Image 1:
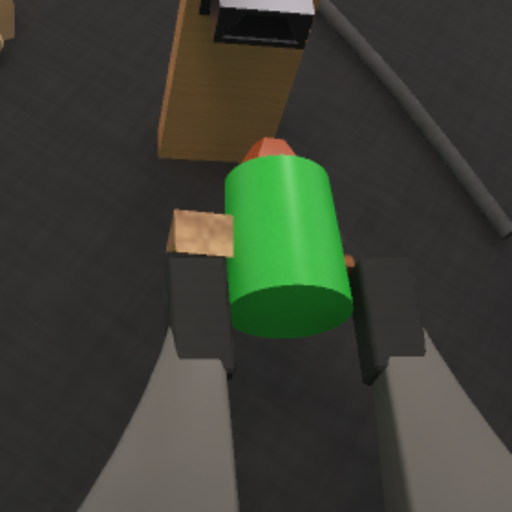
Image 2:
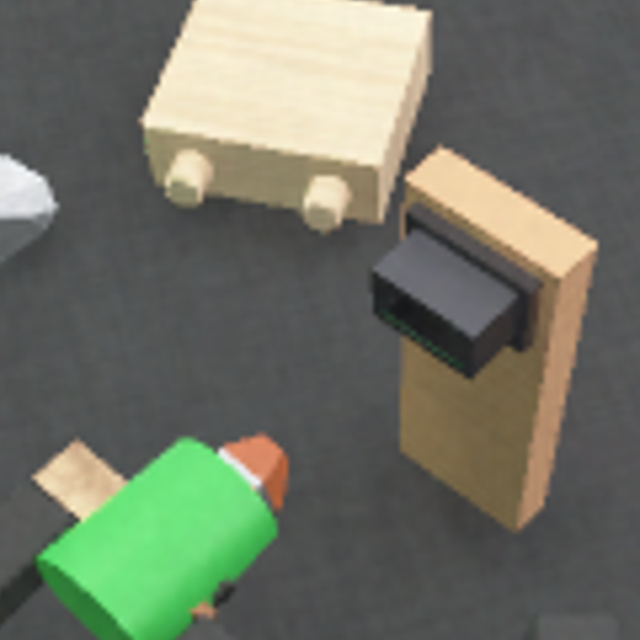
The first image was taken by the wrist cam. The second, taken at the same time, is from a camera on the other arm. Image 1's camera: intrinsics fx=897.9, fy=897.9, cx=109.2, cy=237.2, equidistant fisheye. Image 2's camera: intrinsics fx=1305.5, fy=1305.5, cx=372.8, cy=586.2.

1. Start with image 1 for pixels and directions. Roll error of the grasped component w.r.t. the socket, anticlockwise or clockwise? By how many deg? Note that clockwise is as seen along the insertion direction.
Clockwise, 5.8°
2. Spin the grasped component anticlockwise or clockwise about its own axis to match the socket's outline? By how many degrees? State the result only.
Anticlockwise, 5.8°
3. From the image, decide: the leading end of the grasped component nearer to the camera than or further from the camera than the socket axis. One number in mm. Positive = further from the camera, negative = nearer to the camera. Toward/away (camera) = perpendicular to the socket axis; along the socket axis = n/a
-1.4
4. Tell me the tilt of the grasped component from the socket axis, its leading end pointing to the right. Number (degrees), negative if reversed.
0.0
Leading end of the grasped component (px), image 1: (272, 142)
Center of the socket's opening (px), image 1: (263, 28)
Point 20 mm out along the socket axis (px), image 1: (274, 109)
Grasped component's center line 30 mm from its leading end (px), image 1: (288, 301)
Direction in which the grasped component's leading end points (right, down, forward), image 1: [0.01, -0.85, 0.53]
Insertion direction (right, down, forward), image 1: [0.01, -0.85, 0.53]
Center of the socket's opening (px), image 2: (421, 325)
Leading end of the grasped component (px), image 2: (272, 447)
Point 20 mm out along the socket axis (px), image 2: (323, 417)
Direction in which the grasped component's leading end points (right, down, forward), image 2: [0.66, -0.67, 0.34]
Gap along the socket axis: 28.3 mm
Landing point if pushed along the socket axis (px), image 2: (413, 315)
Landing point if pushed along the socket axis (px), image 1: (257, 24)
